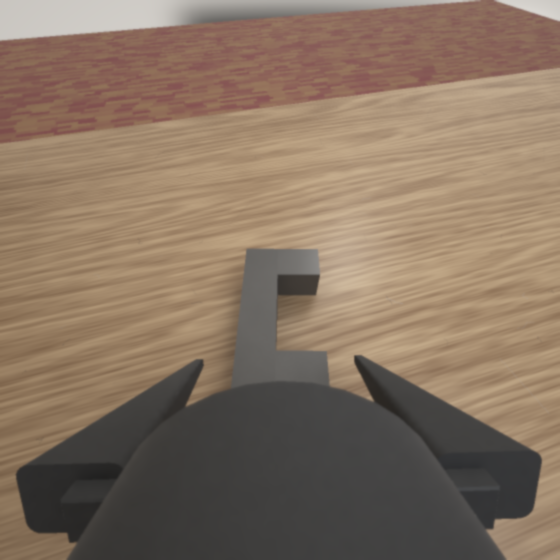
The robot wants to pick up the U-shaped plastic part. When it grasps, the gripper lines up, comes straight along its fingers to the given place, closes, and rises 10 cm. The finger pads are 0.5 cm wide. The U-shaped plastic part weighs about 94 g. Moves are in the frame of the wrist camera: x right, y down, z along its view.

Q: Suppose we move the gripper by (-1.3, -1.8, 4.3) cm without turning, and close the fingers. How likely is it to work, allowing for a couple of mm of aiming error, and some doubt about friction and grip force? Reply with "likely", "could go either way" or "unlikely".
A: likely
